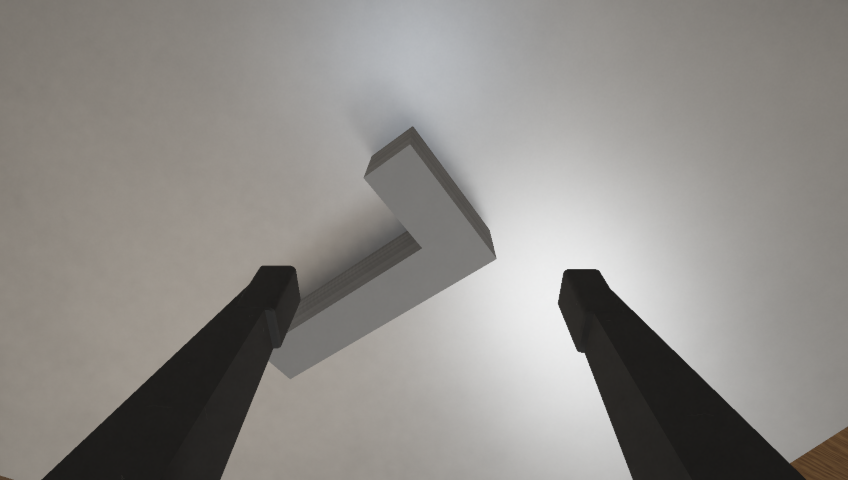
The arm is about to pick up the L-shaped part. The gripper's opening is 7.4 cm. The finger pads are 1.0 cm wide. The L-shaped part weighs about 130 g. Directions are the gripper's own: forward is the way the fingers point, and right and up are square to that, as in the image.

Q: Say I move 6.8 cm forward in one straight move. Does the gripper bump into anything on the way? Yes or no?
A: No
